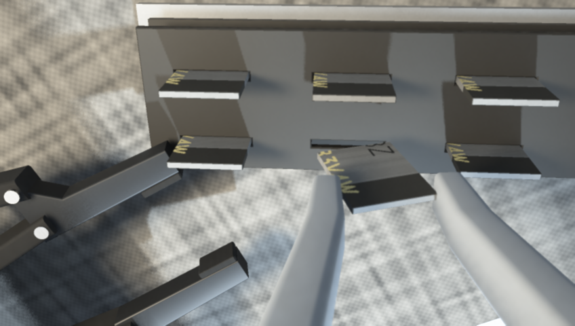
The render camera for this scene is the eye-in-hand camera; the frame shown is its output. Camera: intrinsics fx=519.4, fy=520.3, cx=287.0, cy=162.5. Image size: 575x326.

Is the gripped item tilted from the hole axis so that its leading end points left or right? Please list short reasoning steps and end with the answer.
Leading end at x=353, y=149
30 mm back along its center line: x=392, y=200
If it were straight, that would be at x=358, y=198
The difference has a component of 34.6 px right
At about 3.83 px/mm, that's 34.6 / 3.83 = 9.0 mm
Its back end leans asin(9.0 / 30) = 17° that way, so its leading end points left
Answer: Left
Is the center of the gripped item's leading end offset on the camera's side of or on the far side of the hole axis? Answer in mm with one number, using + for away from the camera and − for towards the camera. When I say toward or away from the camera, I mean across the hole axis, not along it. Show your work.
Leading end at x=353, y=149, hole at x=347, y=144
Gap along the axis ≈ 13.1 mm
Pushed straight in, it lands at x=351, y=132
Its miss has a component of 11.4 px towards the camera
Scale that way ≈ 2.7 px/mm
Offset = 11.4 / 2.7 = 4.2 mm
Answer: -4.2
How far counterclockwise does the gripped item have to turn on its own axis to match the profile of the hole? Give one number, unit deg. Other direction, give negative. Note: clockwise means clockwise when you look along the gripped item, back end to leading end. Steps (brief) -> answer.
Across its leading end, its midline runs from x=316, y=155 to x=389, y=144
Matched to the hole, that would run from x=317, y=153 to x=389, y=145
So it's rolled about 2° counterclockwise
Answer: -2
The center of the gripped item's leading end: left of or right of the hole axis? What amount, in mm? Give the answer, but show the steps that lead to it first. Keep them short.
Leading end at x=353, y=149, hole at x=347, y=144
Gap along the axis ≈ 13.1 mm
Pushed straight in, it lands at x=351, y=132
Its miss has a component of 5.2 px right
Scale that way ≈ 2.97 px/mm
Offset = 5.2 / 2.97 = 1.8 mm
Answer: 1.8 mm right
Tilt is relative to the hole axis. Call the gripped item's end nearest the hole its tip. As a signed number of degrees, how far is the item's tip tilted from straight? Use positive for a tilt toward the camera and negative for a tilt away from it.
+4°
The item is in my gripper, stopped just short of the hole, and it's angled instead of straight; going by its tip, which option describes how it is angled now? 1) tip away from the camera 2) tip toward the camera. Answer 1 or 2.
2
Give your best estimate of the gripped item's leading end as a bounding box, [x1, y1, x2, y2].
[316, 141, 389, 157]
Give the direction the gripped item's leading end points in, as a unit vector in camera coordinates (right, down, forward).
[-0.24, -0.47, 0.85]
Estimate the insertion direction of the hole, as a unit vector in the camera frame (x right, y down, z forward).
[0.07, -0.45, 0.89]
